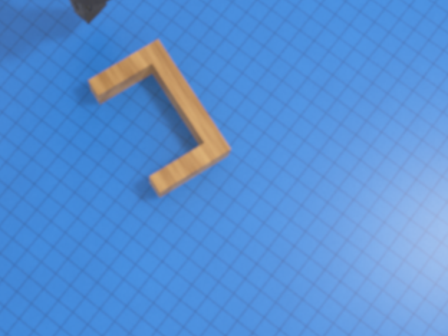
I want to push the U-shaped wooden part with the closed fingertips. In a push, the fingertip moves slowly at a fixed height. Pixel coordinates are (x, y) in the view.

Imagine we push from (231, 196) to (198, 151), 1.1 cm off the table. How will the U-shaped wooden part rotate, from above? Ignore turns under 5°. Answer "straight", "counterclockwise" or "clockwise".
straight
